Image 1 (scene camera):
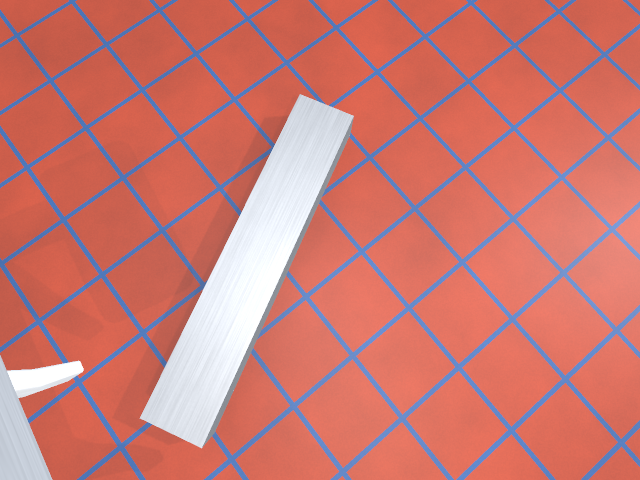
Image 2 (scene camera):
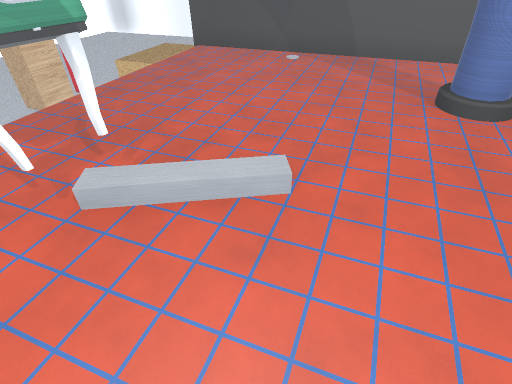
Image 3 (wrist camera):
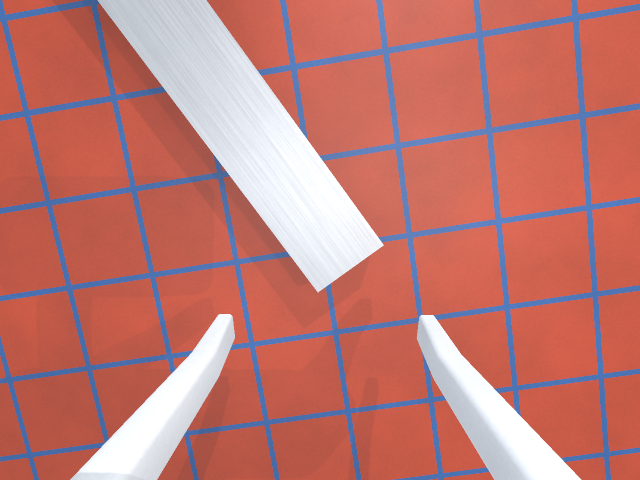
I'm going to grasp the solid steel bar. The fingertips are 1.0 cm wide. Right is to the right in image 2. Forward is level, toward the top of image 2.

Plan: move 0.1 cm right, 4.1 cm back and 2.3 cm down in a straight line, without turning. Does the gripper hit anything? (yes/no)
yes
